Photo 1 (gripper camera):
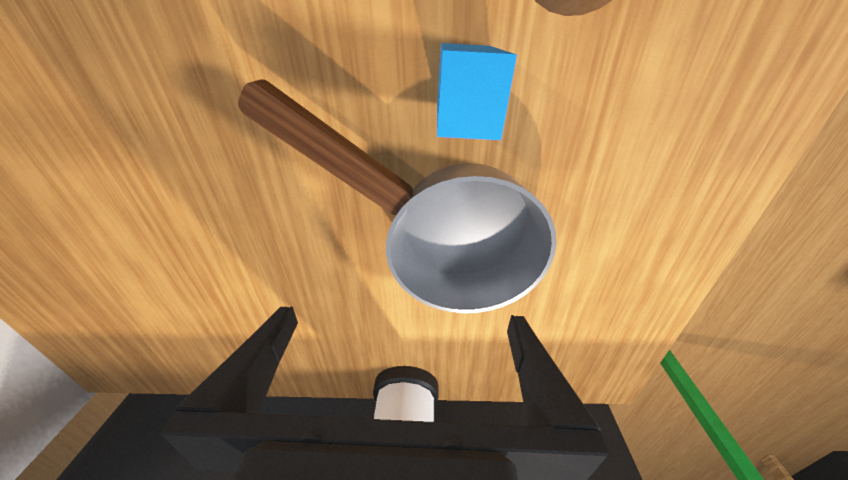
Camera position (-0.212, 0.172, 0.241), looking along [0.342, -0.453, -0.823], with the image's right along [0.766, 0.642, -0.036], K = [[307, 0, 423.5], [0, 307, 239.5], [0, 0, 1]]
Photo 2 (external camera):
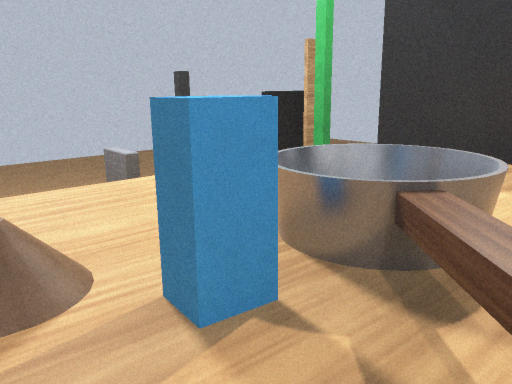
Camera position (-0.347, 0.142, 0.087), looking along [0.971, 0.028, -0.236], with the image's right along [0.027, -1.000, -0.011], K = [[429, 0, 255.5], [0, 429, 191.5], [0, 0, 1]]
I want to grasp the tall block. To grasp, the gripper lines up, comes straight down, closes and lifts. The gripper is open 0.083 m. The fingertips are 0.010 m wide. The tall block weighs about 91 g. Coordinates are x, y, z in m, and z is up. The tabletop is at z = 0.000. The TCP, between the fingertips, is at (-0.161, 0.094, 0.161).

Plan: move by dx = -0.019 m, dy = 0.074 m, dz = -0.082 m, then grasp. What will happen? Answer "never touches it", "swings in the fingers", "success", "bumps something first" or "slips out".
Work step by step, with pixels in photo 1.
Open fingertips: (394, 88) and (568, 92)
Their height above the table: 0.079 m
Way in: clear.
The fingers overlap it by 0.005 m from their tips.
Width at the pads: 0.032 m
Once gripped, the pads press on it head-on.
Weight: about 91 g
Center of mass: (467, 85), 0.003 m horizontally from the middle of where it's gripped
The pads can hold that.
Answer: success

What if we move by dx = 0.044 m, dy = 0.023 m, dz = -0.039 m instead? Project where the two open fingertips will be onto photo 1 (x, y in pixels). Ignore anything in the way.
(423, 273) and (587, 279)

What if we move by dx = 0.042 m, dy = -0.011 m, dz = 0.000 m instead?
(368, 368) and (552, 376)

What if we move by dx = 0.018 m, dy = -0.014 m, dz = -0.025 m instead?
(334, 307) and (501, 314)
